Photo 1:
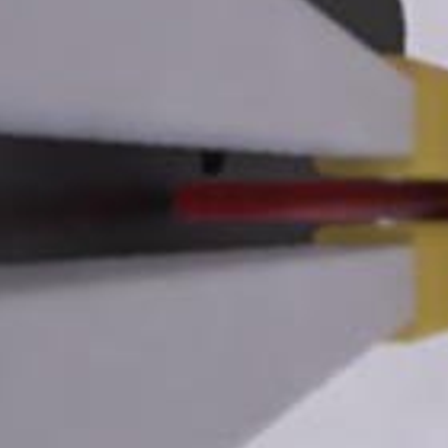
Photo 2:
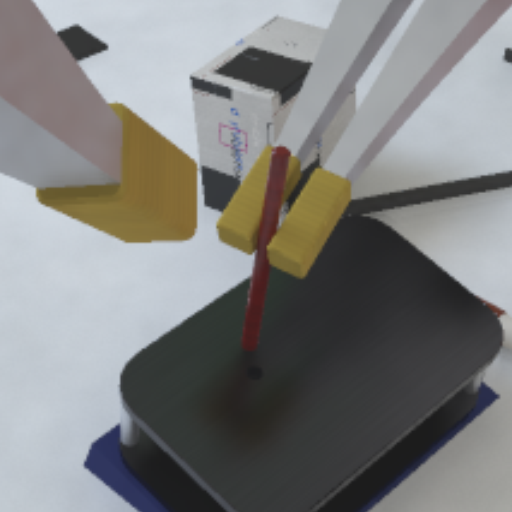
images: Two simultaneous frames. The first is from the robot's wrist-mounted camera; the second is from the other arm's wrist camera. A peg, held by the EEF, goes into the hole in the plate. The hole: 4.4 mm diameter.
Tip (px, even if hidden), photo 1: (184, 199)
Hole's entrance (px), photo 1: (210, 157)
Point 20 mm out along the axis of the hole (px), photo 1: (352, 149)
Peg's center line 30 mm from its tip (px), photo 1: (394, 200)
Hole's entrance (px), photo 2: (254, 373)
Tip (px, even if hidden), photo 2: (248, 346)
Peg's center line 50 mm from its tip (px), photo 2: (273, 198)
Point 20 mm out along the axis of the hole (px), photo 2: (263, 324)
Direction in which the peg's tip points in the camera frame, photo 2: [-0.18, 0.60, 0.78]
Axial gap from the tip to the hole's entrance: 2 mm
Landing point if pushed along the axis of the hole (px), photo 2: (248, 349)
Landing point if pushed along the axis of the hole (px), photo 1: (174, 200)
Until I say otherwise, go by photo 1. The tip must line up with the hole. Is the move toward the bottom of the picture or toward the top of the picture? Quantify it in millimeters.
Up, 5 mm
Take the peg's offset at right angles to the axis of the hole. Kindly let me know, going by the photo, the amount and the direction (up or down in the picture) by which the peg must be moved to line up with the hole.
Up, 5 mm
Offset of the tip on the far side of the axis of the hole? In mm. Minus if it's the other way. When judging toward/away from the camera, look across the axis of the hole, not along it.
-6
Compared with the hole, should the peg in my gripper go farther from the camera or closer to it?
It should go farther from the camera.
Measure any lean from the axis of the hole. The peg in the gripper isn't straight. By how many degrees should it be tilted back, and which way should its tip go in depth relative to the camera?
5°, tip toward the camera
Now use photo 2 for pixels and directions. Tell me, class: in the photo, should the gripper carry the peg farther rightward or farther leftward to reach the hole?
It should carry it farther rightward.
